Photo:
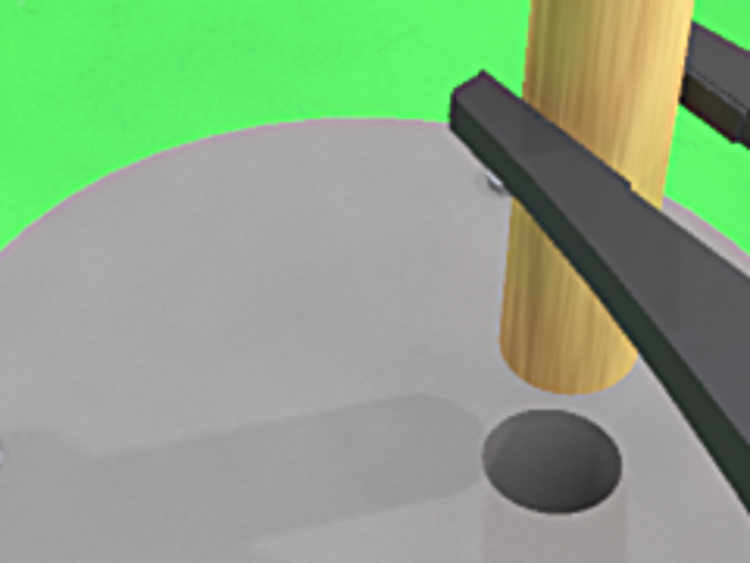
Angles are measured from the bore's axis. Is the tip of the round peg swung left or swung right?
It's swung right.

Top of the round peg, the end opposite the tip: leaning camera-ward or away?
Camera-ward

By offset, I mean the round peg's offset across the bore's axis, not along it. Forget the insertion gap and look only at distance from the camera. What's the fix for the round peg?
Move it toward the camera.
